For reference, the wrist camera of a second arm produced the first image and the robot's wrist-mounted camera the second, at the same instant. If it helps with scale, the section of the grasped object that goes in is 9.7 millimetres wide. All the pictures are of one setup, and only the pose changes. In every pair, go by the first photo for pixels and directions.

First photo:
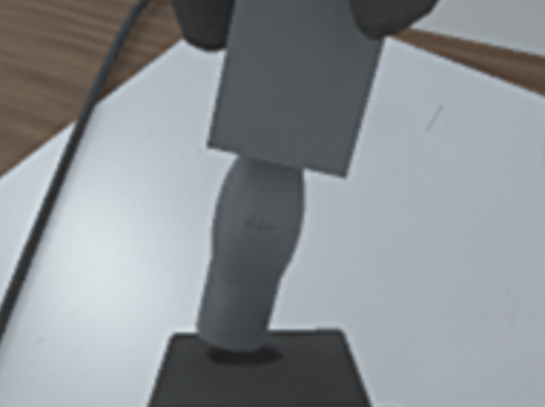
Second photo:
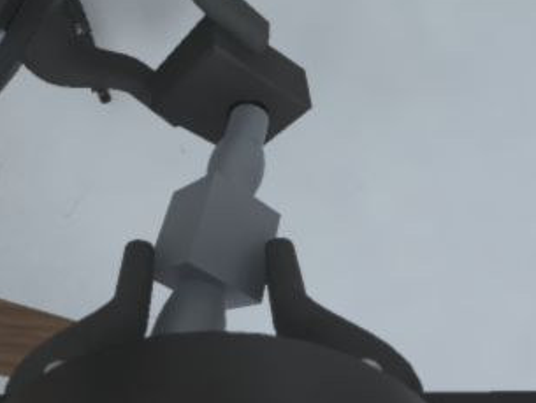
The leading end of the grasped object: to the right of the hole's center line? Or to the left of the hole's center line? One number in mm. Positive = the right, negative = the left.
-2
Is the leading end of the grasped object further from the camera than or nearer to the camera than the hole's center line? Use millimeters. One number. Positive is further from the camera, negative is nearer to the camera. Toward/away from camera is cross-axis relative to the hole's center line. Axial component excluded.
-1
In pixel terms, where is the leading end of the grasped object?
[229, 335]
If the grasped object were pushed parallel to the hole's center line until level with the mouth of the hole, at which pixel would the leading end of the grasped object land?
[230, 355]

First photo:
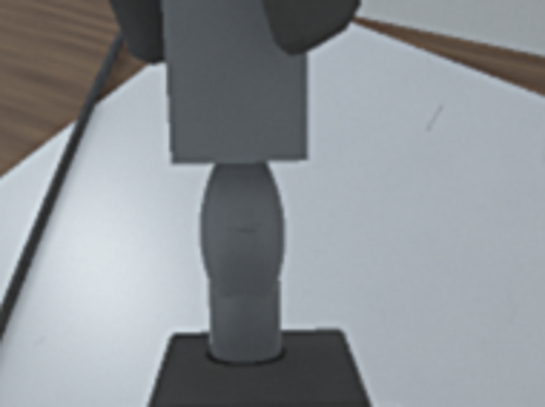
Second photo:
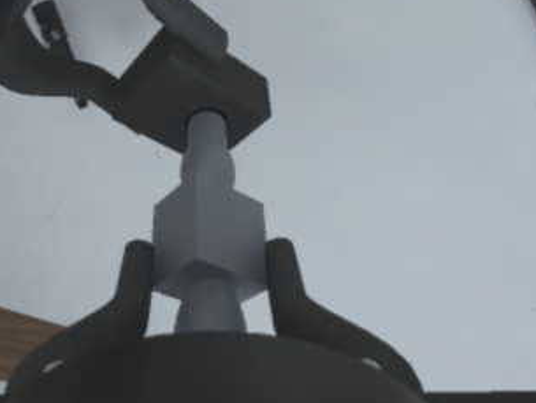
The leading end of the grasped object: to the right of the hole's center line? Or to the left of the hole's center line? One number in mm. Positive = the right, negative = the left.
0
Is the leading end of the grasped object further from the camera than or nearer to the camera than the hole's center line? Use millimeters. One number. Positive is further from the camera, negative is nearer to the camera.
0
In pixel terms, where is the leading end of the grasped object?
[246, 352]
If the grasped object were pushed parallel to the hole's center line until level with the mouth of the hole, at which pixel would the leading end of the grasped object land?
[246, 353]

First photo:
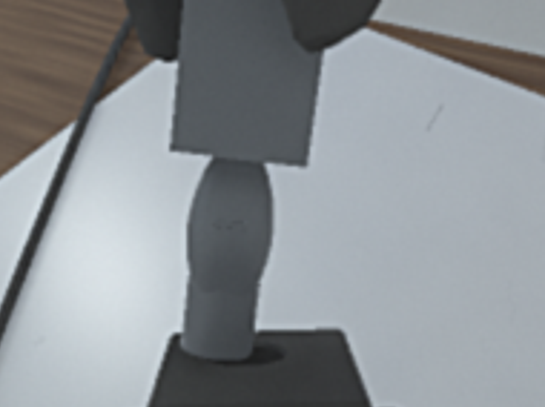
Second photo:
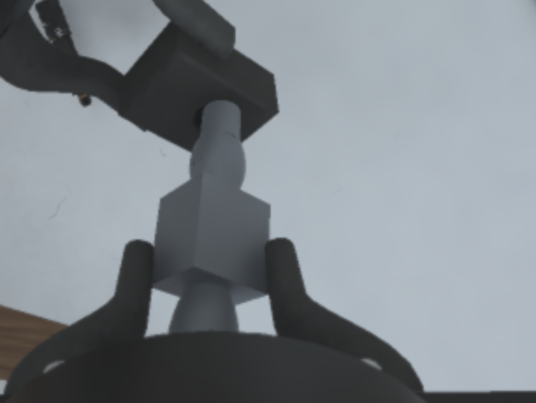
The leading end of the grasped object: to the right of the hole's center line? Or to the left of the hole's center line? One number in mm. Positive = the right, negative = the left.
-4
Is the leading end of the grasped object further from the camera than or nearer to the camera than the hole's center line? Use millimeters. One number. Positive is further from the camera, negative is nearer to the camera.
-1
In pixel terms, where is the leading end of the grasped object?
[216, 349]
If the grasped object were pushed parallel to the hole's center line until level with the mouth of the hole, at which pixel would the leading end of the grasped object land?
[216, 355]

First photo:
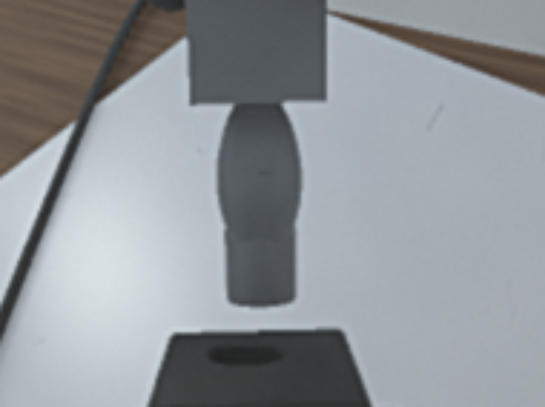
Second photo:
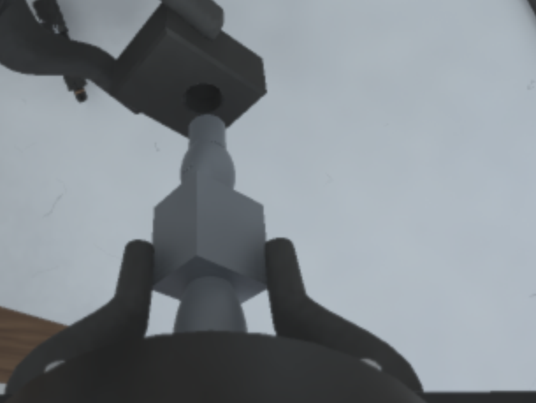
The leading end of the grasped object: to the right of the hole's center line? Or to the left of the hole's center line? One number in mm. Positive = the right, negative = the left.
2
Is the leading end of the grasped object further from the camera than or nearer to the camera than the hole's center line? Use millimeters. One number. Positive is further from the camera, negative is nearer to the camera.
3
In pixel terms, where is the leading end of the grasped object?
[261, 299]
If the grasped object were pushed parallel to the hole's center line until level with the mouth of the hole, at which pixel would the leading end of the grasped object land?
[262, 346]

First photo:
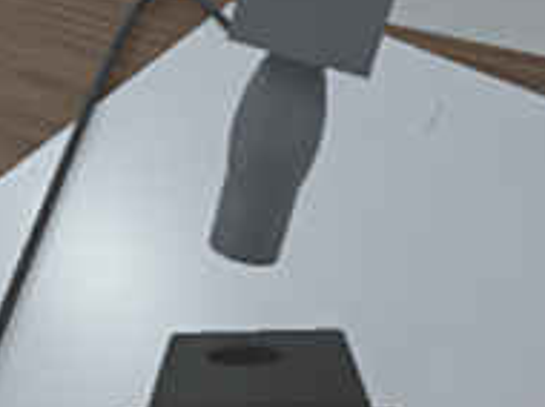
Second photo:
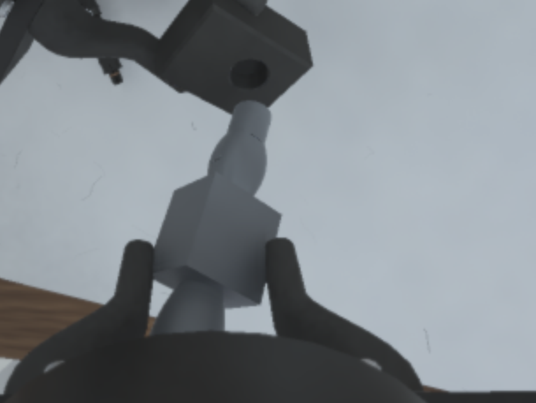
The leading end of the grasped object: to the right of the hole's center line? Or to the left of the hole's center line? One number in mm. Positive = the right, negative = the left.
0
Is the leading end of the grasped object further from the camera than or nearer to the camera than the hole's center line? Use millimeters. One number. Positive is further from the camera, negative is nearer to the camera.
0
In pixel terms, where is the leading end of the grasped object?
[242, 252]
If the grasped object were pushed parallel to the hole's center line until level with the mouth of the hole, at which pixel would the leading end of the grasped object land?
[245, 352]

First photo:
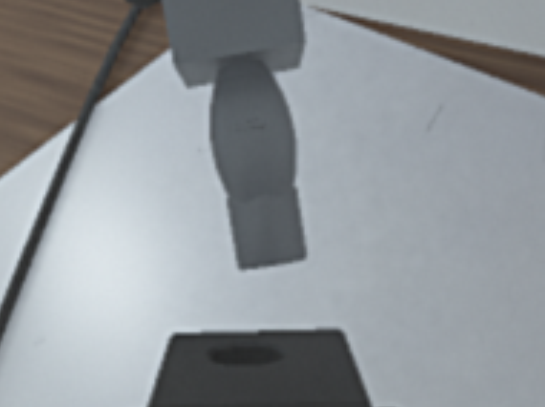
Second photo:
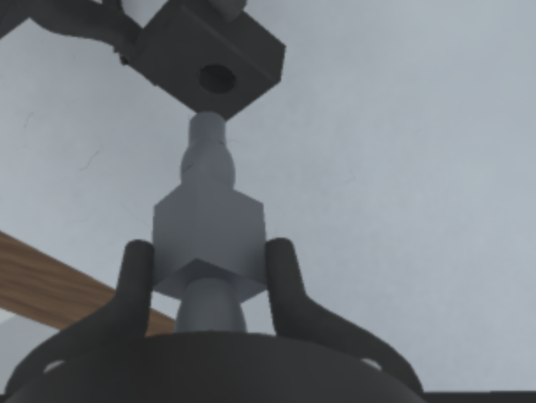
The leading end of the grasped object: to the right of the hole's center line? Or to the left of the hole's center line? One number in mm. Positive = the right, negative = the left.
4
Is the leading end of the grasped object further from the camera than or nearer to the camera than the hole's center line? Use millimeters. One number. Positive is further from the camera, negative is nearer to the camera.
3
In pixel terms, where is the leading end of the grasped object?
[272, 264]
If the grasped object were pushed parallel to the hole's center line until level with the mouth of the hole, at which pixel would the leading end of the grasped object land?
[274, 346]
